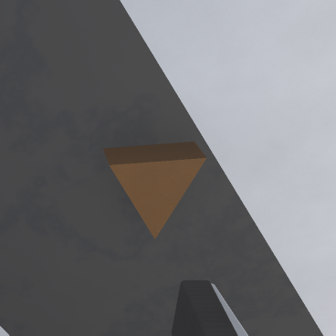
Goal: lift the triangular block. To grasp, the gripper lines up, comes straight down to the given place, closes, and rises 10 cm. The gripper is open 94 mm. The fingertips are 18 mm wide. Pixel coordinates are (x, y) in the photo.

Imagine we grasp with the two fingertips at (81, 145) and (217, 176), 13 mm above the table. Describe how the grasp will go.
It's held firmly, and lifts cleanly.
